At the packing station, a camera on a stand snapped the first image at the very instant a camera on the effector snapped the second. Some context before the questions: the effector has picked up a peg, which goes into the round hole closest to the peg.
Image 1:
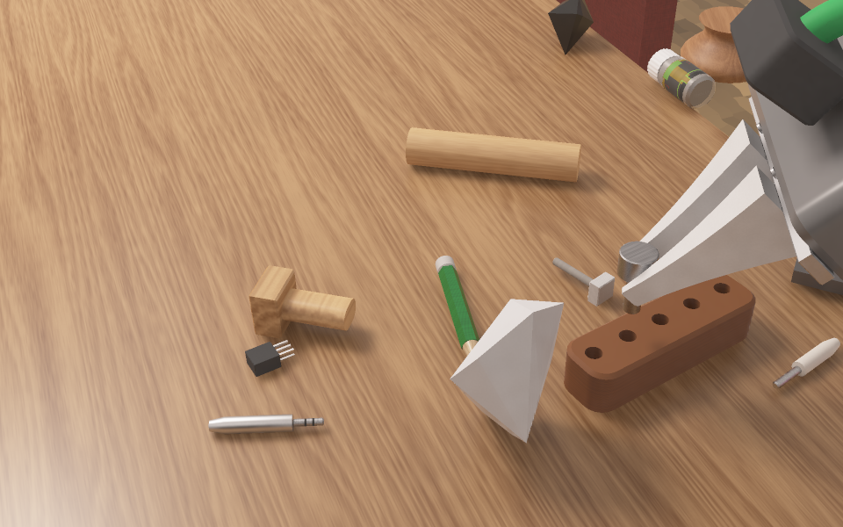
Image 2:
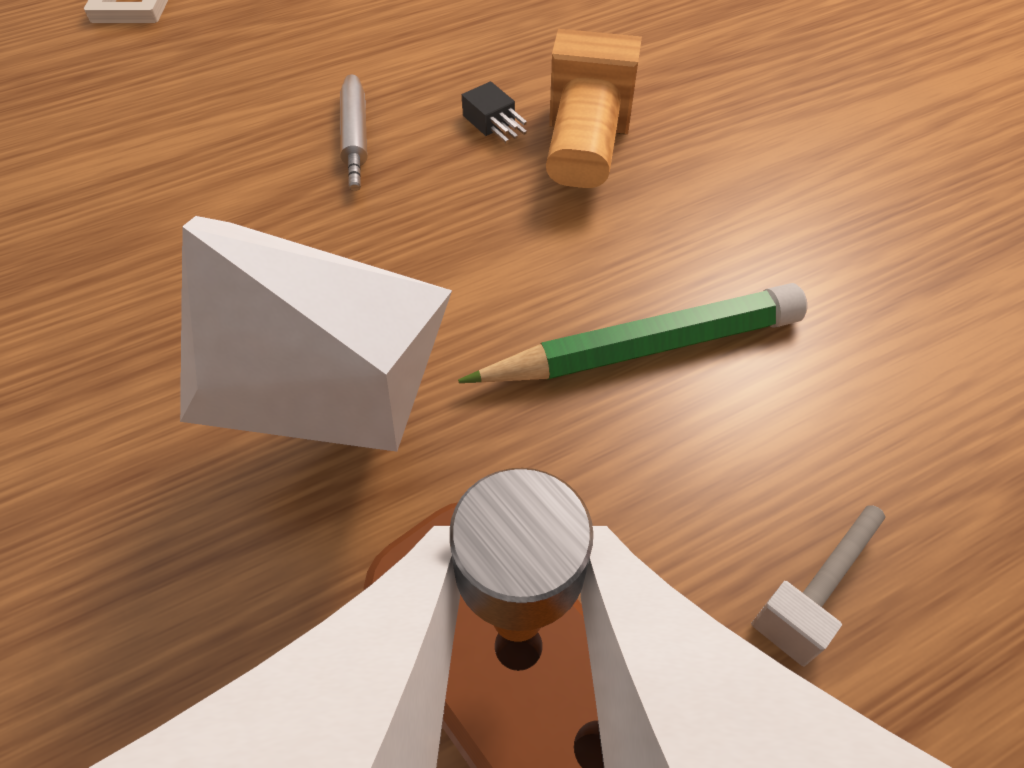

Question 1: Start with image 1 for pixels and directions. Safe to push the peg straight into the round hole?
Yes. It's lined up and straight, so slide it straight in.
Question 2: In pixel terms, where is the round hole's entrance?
(627, 335)
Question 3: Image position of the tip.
(631, 309)
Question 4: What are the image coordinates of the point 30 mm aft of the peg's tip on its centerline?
(638, 257)
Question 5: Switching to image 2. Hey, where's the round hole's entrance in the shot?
(518, 645)
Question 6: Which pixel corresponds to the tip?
(517, 616)
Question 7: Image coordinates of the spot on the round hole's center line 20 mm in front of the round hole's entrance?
(518, 608)
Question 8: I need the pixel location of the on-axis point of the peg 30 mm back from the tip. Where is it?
(521, 539)
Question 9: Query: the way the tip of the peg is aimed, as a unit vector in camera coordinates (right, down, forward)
[-0.02, 0.56, 0.83]
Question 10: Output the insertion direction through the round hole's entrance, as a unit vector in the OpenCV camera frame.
[0.00, 0.56, 0.83]
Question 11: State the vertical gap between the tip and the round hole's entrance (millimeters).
16.1 mm
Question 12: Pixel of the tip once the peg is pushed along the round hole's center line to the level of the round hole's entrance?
(517, 645)
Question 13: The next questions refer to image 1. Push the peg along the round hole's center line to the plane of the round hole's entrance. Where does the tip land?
(627, 335)
